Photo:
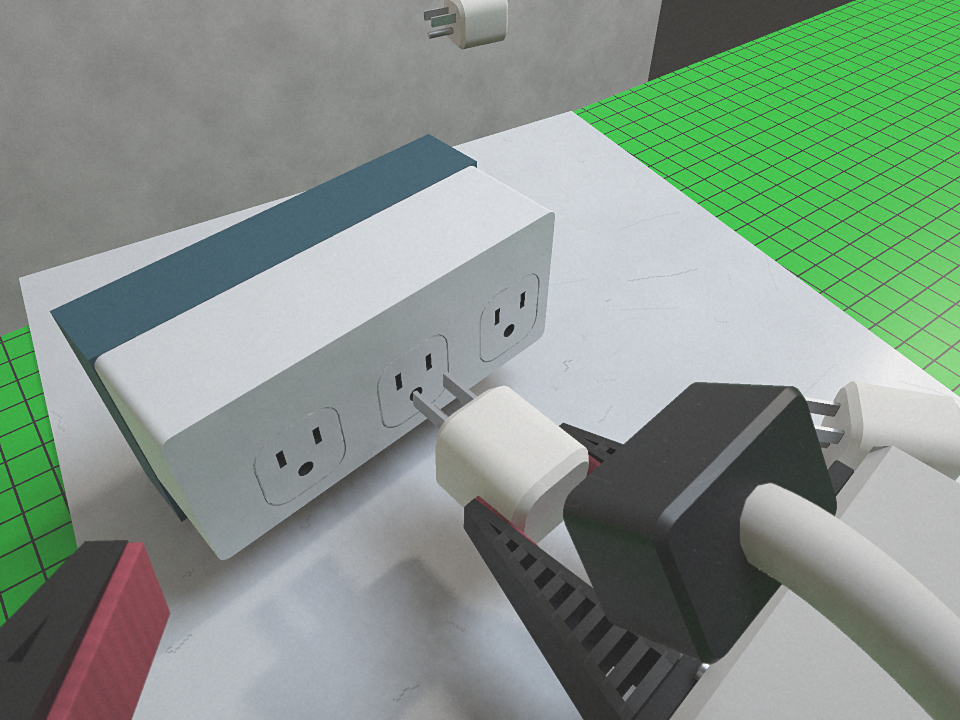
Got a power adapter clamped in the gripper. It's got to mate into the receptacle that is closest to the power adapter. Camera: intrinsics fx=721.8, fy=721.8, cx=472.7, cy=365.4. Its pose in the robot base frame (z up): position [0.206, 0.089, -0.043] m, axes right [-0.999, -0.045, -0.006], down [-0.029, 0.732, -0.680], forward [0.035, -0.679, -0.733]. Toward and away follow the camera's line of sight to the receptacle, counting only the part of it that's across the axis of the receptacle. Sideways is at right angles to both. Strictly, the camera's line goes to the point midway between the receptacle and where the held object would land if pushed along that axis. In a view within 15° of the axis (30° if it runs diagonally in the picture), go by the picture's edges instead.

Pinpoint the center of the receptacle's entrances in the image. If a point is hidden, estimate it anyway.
(414, 382)
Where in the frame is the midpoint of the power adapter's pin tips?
(429, 398)
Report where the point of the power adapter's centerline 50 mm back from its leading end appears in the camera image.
(540, 493)
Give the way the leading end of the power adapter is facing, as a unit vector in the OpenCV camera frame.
[-0.68, -0.54, 0.49]
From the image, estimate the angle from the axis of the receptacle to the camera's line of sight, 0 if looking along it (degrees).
57.3 degrees
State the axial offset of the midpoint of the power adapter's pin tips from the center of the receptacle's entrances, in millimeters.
7.2 mm
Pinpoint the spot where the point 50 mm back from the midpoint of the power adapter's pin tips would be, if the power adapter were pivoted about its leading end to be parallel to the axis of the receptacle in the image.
(540, 492)
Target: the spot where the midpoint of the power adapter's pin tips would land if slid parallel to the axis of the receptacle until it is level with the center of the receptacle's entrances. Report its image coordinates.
(415, 386)
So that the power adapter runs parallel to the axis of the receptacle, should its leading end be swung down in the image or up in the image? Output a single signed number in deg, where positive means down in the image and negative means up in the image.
0.4
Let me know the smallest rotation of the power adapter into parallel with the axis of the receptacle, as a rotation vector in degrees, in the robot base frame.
[0, 0, 0]
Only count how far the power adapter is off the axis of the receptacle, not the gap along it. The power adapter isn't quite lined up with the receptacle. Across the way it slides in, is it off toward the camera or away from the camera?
away
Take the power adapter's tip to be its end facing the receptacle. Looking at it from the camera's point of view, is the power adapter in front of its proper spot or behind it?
behind
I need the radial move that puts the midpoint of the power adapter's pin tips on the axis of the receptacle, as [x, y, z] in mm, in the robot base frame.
[0.0, 0.0, 2.0]
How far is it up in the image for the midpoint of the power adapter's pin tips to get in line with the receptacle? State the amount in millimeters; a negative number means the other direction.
0.9
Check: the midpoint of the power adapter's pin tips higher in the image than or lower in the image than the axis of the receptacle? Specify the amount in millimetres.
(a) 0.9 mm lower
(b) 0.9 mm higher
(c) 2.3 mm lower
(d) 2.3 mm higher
a
